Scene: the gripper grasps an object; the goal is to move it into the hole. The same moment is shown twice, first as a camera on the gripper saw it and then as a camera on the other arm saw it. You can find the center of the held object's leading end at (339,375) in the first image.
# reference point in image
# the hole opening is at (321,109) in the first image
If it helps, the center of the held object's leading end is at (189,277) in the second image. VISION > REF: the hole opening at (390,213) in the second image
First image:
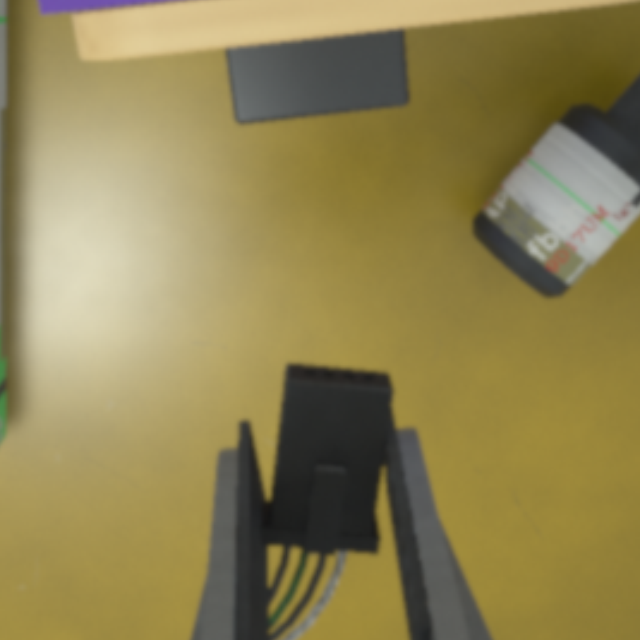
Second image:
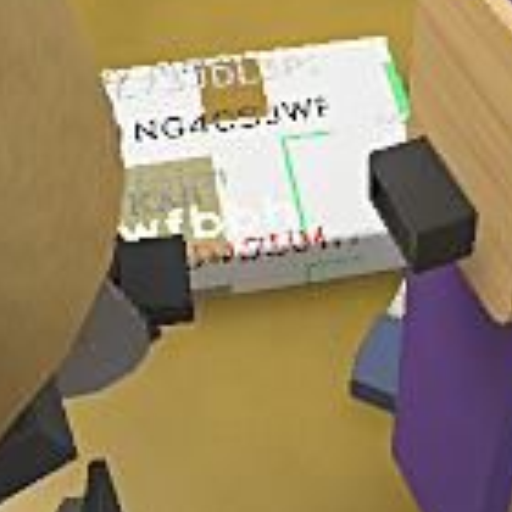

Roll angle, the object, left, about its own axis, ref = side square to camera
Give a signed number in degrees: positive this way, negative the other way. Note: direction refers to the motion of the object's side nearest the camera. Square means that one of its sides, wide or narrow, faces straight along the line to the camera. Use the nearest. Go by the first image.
-6
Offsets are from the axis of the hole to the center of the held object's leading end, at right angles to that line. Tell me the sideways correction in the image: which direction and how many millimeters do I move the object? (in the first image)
Right, 1 mm
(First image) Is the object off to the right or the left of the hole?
It's off to the left.
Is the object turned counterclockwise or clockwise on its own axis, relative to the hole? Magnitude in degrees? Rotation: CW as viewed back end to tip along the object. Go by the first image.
0°
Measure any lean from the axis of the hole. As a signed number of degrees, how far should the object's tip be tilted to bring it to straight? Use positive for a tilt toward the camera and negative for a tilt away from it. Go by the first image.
+2°
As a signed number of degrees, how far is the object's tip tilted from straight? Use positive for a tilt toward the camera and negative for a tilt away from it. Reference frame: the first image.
-2°
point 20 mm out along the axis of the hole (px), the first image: (343,311)
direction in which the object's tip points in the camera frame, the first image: [0.12, -0.97, -0.22]
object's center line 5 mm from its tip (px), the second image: (149,281)
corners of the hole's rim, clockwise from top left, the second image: (372,171), (410,232), (408,257), (371,195)
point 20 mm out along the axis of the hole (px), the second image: (246,261)
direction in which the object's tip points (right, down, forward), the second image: [0.98, -0.10, 0.16]
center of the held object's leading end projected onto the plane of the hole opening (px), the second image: (386,212)
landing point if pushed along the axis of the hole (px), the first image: (309,108)
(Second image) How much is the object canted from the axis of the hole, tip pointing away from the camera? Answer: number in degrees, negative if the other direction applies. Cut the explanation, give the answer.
-6
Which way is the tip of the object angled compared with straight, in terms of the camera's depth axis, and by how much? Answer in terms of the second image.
Toward the camera, 6°
